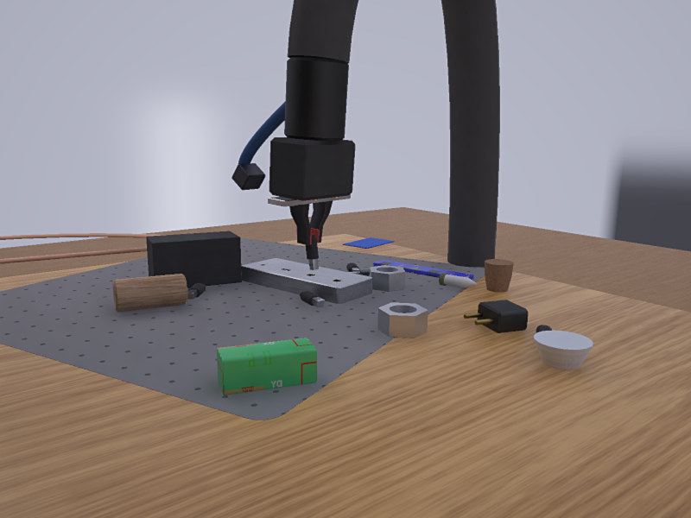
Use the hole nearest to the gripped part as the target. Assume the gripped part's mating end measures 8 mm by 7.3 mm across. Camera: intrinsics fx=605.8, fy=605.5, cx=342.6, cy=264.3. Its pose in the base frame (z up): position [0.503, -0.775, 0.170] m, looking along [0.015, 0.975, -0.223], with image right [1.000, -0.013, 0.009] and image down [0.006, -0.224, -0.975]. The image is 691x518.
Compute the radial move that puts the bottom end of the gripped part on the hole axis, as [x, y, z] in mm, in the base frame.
[-4.1, 10.9, 0.0]
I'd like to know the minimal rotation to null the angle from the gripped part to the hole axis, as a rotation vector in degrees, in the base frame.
[3, 6, 0]
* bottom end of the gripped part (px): (313, 269)
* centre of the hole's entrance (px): (310, 275)
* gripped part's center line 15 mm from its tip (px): (312, 256)
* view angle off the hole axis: 76 degrees
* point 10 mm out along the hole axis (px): (310, 266)
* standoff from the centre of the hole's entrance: 8.9 mm
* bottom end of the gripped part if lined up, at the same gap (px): (310, 267)
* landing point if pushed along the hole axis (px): (313, 277)
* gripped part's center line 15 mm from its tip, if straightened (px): (313, 256)
